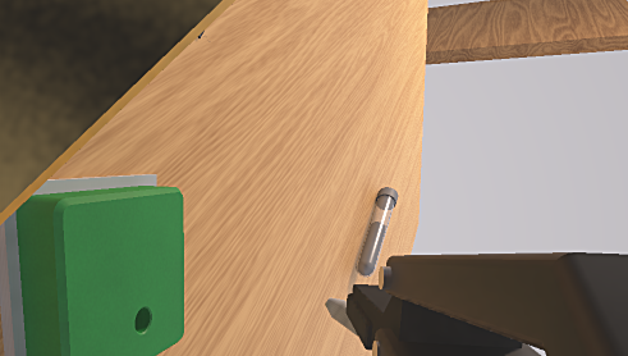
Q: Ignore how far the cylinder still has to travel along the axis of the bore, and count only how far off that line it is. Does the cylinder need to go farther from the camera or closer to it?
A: Closer to the camera, by 40 mm.
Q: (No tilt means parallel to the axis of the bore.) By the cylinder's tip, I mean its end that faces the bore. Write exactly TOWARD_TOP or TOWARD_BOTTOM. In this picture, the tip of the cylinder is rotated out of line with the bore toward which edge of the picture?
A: TOWARD_TOP
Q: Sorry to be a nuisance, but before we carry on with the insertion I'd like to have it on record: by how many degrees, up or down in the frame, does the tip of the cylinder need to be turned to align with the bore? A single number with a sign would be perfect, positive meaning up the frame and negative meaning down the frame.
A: -27°
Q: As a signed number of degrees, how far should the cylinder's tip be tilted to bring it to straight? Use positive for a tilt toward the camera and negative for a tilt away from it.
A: -10°
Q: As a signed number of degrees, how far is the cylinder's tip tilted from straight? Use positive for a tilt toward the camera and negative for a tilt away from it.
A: +10°
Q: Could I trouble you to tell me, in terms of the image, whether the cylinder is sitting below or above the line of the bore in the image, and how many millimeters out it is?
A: Above, 14 mm
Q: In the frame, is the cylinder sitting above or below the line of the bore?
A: Above
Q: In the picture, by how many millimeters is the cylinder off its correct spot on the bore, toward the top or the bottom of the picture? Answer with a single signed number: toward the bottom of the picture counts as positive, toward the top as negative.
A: -14 mm
